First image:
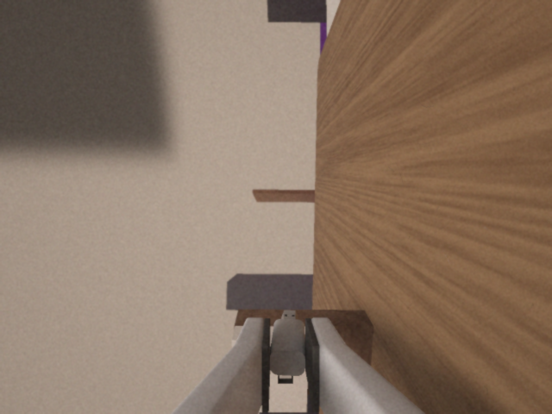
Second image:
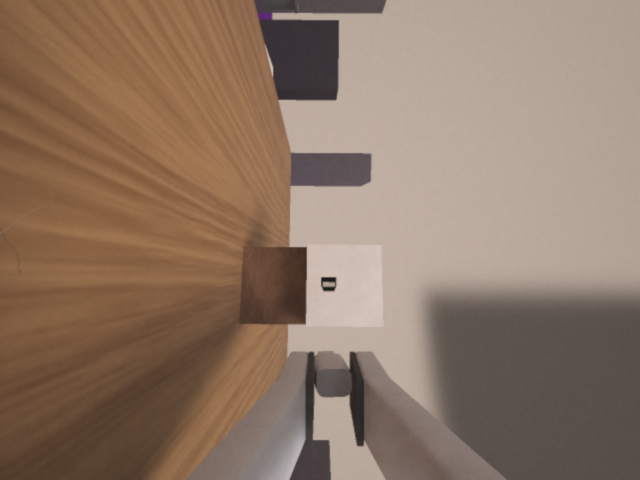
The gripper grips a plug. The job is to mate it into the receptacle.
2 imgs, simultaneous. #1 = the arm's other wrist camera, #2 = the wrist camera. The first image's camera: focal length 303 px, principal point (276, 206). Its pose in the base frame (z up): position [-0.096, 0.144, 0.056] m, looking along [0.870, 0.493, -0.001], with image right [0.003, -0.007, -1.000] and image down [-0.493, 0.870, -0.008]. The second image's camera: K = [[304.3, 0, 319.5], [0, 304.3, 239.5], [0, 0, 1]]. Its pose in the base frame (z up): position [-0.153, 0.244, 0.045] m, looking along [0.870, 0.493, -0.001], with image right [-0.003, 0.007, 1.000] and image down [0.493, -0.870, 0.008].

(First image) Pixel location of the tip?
(289, 316)
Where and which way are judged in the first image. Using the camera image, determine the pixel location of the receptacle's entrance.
(285, 377)
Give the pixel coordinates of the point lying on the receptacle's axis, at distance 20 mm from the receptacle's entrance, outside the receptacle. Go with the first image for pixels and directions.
(286, 408)
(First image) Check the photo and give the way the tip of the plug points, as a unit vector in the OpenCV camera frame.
[0.07, -0.13, 0.99]
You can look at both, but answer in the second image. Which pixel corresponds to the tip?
(325, 358)
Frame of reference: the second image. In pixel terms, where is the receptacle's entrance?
(328, 284)
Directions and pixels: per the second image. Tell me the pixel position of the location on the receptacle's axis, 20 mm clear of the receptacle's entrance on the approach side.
(330, 283)
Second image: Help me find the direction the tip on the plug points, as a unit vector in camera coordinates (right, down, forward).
[-0.07, 0.13, 0.99]
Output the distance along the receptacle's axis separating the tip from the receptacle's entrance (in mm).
3.2 mm
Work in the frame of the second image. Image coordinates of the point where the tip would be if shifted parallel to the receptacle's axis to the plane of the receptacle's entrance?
(325, 357)
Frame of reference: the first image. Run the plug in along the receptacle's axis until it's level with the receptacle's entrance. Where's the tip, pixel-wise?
(289, 313)
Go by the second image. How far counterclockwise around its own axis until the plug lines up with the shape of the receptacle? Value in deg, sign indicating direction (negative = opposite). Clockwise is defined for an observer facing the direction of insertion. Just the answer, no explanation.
0
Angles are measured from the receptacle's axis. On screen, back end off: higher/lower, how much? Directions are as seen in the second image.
Lower, 2°
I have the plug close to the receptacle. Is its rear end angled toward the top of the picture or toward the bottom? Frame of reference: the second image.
Bottom
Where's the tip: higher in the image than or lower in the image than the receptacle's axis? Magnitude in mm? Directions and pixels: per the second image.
lower, 37.0 mm
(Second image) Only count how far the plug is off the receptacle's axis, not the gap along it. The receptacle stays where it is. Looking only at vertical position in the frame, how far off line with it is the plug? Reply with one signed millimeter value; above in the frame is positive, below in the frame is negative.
-37.0 mm
